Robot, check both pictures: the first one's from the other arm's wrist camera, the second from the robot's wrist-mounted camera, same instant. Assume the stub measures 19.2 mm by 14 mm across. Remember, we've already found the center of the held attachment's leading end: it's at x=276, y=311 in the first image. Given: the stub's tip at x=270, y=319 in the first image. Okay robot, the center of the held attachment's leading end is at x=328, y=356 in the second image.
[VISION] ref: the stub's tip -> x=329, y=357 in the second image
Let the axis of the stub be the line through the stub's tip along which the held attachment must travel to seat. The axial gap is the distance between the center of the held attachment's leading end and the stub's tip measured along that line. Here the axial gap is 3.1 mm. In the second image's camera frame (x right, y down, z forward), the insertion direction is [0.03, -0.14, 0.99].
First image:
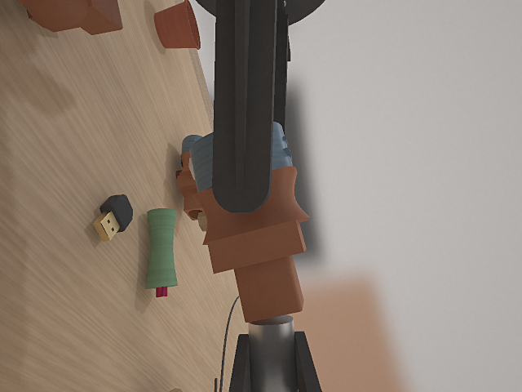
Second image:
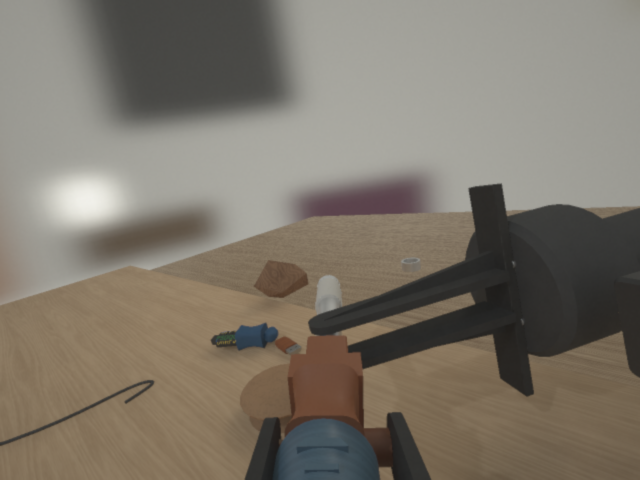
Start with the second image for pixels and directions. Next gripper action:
Swing the held attachment's tail end 11 degrees toward the camera, pivoting on its leading end. Twist it 10 degrees counterclockwise, as seen from its tail end. Move the held attachment 0.7 mm right and 2.5 mm away from the camera. Then push it straight on.
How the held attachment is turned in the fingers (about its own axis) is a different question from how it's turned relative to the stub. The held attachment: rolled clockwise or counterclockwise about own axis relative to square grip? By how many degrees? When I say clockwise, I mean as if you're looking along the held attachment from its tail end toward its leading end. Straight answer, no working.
0 degrees
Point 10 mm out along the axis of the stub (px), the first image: x=269, y=294
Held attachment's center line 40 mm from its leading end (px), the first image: x=254, y=219
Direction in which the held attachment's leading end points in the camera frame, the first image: [0.24, 0.95, -0.19]
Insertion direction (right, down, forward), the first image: [0.05, 0.99, -0.15]
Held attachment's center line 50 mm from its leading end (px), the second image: x=327, y=455
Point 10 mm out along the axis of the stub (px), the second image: x=329, y=368
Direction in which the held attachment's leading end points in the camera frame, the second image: [0.03, -0.33, 0.94]
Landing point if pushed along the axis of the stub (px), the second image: x=328, y=353
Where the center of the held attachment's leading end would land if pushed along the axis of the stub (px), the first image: x=276, y=319
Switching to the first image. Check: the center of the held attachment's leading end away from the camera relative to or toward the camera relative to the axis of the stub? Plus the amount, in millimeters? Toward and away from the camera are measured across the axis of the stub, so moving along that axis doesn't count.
Away, 0.1 mm
